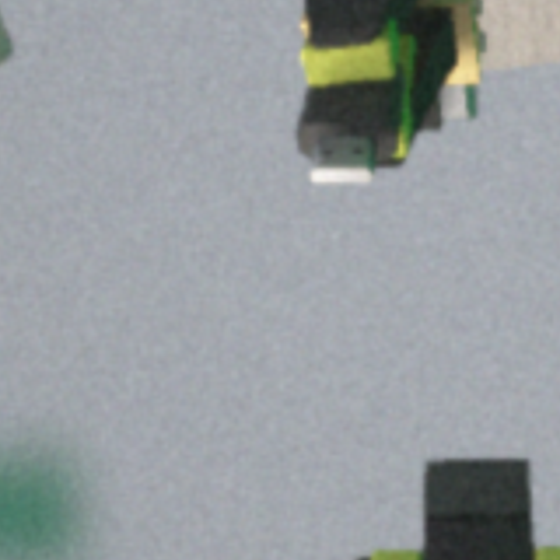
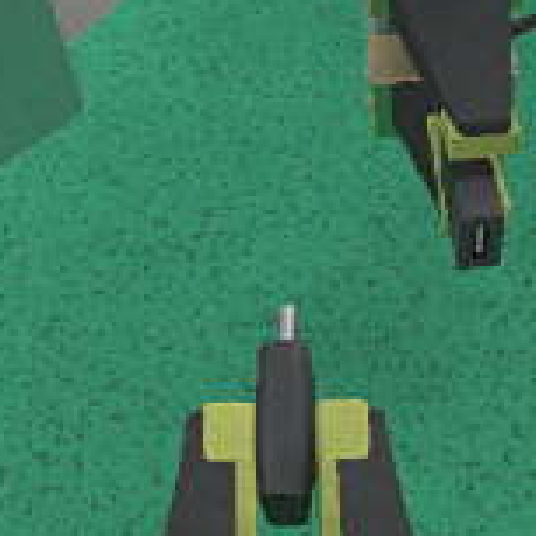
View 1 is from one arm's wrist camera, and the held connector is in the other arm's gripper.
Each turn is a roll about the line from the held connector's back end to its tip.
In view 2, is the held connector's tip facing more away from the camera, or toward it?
away
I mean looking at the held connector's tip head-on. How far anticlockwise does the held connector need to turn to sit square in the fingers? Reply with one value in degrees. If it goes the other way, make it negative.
6
